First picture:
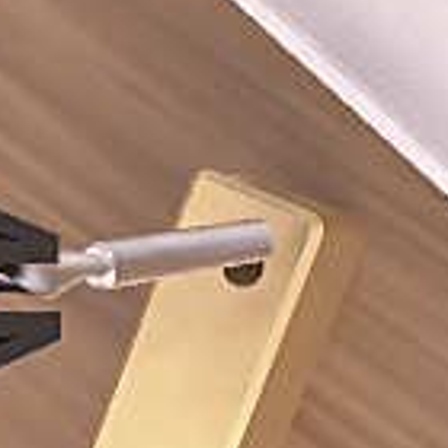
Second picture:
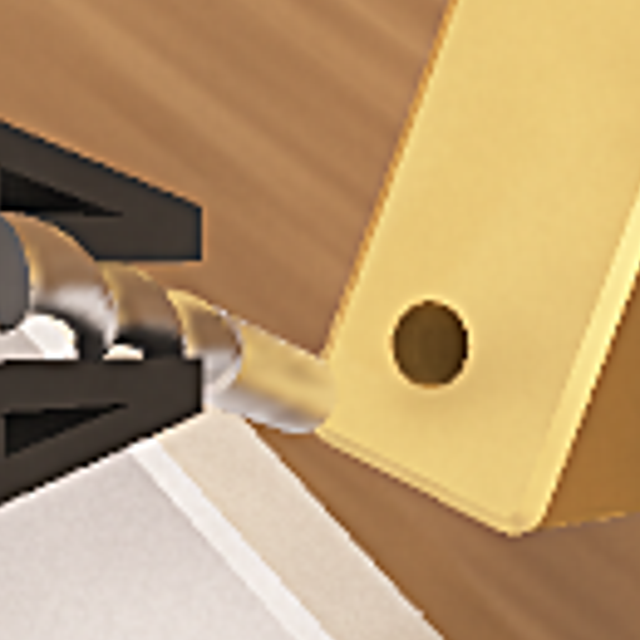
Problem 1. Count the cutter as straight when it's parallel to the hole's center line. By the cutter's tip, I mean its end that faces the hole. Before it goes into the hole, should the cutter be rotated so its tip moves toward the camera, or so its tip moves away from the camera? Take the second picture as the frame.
It should be rotated so its tip moves toward the camera.

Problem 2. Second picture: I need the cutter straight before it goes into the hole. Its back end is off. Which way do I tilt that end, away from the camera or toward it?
Away from the camera.

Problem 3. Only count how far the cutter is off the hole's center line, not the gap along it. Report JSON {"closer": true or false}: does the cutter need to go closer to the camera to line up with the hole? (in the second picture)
{"closer": true}

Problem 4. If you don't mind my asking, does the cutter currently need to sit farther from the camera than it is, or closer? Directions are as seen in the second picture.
closer

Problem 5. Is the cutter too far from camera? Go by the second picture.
Yes

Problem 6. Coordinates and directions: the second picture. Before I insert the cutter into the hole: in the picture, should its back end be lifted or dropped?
Dropped

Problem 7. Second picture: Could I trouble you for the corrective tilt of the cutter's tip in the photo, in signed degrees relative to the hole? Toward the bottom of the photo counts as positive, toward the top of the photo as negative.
-6.0°

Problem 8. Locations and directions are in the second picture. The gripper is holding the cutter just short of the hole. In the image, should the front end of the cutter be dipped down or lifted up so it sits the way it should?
up

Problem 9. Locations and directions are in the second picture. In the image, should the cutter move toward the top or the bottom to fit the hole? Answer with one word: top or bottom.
top
